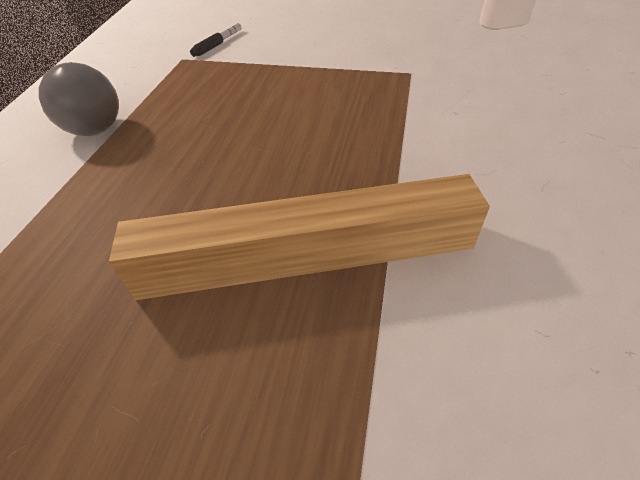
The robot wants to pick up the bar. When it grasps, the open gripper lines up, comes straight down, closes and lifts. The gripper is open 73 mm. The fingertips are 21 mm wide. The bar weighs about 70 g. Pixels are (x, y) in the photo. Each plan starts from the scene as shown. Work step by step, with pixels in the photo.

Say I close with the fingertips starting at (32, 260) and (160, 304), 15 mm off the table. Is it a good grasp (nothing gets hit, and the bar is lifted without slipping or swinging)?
Way in: clear.
The fingers overlap it by 15 mm from their tips.
They only catch its edge, so the first finger pushes it aside.
Answer: No

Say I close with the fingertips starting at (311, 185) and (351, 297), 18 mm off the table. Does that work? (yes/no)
Way in: clear.
The fingers overlap it by 12 mm from their tips.
Width at the pads: 23 mm
Once gripped, the pads press on it about 5° from head-on.
Weight: about 70 g
Center of mass: (305, 235), 11 mm horizontally from the middle of where it's gripped
The pads can hold that.
Answer: yes

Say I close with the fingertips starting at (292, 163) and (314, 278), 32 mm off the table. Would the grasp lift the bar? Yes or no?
Way in: clear.
Between the pads: nothing. They close 3 mm short of it.
Answer: No
